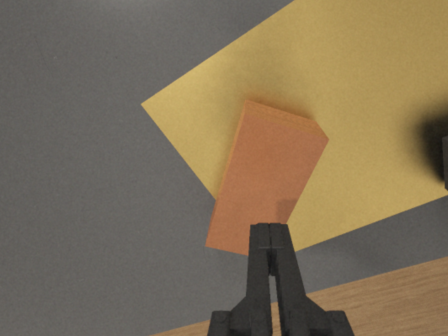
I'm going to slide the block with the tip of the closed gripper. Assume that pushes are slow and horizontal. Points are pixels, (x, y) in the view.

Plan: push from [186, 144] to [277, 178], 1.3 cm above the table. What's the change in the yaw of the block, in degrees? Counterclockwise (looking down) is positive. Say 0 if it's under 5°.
-34
